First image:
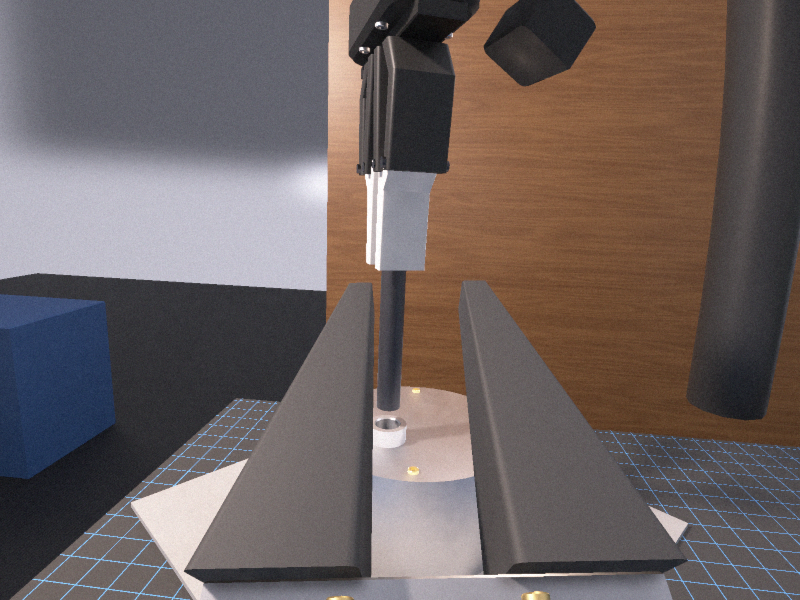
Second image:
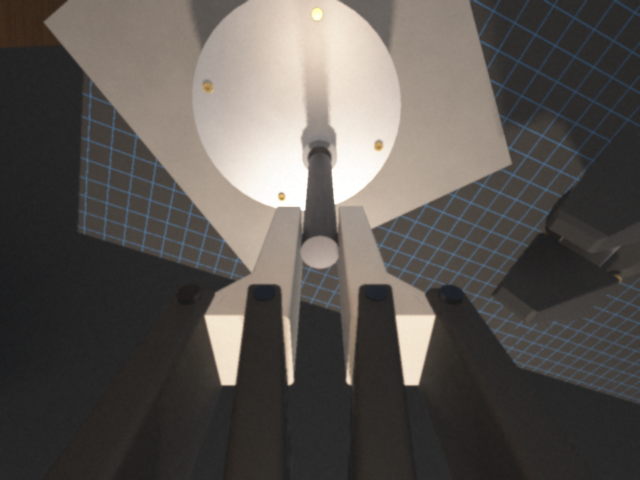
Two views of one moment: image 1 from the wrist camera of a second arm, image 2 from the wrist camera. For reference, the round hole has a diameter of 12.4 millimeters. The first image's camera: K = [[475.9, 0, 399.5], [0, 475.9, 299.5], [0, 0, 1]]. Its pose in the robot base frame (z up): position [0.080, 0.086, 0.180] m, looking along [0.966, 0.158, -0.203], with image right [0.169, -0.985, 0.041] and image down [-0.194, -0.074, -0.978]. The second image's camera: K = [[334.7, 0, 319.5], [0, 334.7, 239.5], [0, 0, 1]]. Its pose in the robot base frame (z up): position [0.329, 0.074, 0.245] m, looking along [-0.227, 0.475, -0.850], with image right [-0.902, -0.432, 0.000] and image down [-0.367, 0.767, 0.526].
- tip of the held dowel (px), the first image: (388, 406)
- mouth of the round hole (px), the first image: (387, 423)
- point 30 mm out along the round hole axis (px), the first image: (389, 368)
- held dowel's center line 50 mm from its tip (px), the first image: (392, 311)
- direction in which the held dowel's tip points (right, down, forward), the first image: [-0.04, 0.98, 0.20]
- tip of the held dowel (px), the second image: (320, 164)
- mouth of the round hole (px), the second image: (319, 158)
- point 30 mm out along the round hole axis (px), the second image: (319, 178)
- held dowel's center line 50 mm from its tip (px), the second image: (320, 206)
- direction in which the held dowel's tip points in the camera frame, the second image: [0.00, -0.52, 0.85]
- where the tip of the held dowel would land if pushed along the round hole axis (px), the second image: (320, 158)
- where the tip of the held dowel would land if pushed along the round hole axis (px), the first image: (387, 423)
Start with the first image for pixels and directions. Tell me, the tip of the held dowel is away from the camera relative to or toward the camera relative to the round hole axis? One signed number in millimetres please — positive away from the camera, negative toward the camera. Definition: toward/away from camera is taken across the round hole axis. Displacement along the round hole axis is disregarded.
0
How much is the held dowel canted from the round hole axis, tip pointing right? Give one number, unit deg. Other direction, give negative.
0
